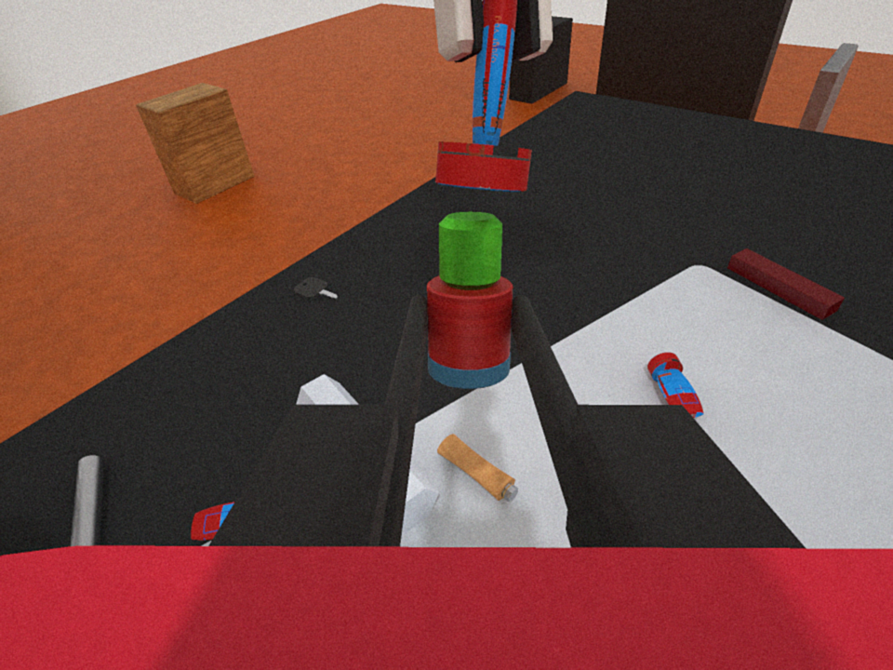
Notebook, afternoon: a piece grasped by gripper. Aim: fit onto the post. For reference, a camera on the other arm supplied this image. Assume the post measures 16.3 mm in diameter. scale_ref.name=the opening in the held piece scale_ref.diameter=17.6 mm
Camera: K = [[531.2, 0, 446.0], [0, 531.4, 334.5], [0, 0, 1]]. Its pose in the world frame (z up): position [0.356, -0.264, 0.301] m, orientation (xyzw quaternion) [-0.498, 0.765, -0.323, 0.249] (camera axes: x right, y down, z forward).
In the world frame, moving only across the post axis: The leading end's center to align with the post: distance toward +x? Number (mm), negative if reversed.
5.5
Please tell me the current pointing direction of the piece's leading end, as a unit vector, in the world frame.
[-0.32, 0.28, -0.91]
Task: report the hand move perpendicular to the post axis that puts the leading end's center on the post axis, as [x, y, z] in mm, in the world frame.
[5.5, 0.1, -1.6]
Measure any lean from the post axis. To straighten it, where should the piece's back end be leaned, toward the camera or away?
It should be leaned toward the camera.
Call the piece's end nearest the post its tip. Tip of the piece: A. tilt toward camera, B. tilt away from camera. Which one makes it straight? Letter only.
B
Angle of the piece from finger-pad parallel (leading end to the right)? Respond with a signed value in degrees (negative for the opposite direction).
-9
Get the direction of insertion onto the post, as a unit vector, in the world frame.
[-0.28, 0.17, -0.94]
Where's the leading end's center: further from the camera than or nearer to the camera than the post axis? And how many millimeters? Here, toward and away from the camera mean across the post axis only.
5.2 mm nearer
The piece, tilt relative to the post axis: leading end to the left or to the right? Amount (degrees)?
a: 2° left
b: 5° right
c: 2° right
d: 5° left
d
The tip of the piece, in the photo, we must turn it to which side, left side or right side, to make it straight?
right
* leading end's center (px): [480, 187]
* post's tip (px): [470, 216]
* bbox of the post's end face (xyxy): [446, 211, 494, 220]
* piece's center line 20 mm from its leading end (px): [489, 96]
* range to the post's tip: 13.9 cm
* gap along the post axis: 7.9 mm
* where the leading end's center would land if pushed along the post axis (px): [480, 220]
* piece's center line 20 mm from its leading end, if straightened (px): [482, 95]
